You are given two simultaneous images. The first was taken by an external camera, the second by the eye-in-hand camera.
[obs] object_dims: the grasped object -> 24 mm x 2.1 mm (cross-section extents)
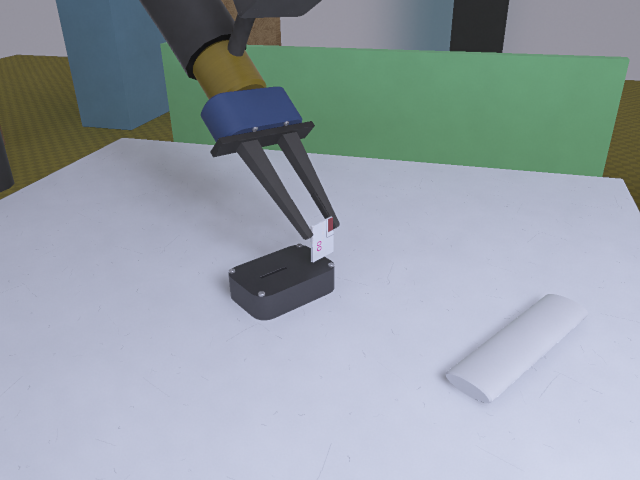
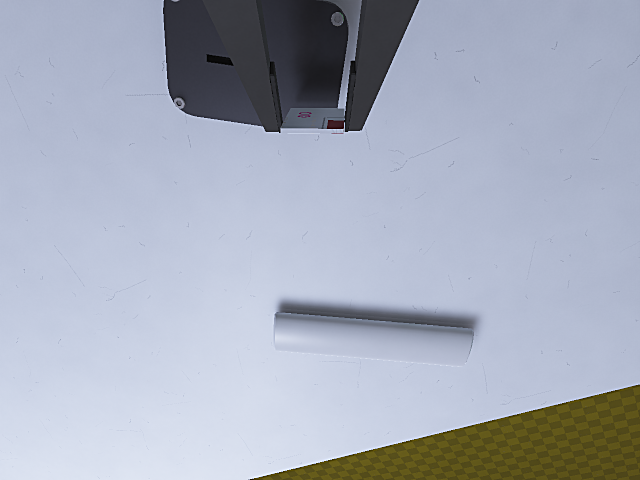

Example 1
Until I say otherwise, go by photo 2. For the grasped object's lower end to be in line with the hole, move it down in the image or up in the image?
up
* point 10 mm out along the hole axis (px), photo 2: (228, 65)
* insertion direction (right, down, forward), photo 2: [0.06, -0.51, 0.85]
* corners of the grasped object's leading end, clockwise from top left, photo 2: (290, 107), (344, 108), (344, 113), (291, 112)
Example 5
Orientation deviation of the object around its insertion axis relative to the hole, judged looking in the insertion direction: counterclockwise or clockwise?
counterclockwise
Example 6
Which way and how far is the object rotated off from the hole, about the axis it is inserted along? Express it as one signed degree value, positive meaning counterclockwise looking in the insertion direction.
+8°
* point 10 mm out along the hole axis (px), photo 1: (273, 261)
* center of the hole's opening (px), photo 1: (273, 272)
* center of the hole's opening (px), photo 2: (234, 62)
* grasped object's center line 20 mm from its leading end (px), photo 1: (322, 234)
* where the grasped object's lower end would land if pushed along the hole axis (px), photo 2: (318, 107)
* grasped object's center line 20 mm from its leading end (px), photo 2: (314, 122)
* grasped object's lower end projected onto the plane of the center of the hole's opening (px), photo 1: (322, 263)
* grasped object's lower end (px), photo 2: (317, 110)
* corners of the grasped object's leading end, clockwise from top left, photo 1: (311, 261), (331, 251), (333, 251), (313, 262)
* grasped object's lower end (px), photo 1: (322, 256)
